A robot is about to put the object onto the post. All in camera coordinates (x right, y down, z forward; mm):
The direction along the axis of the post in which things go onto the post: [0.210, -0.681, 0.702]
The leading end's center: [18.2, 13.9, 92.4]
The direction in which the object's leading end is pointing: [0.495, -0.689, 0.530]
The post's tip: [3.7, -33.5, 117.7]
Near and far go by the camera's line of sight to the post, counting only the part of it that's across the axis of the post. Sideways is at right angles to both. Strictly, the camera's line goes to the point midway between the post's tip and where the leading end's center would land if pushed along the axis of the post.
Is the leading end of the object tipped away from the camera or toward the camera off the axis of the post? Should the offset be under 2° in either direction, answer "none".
toward
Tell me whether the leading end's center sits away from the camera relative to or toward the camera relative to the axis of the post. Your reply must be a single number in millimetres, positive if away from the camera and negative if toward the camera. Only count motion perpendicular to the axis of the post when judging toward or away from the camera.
+13.8
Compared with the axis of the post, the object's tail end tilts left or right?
left
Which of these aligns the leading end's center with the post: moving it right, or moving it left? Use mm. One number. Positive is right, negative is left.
-26.4
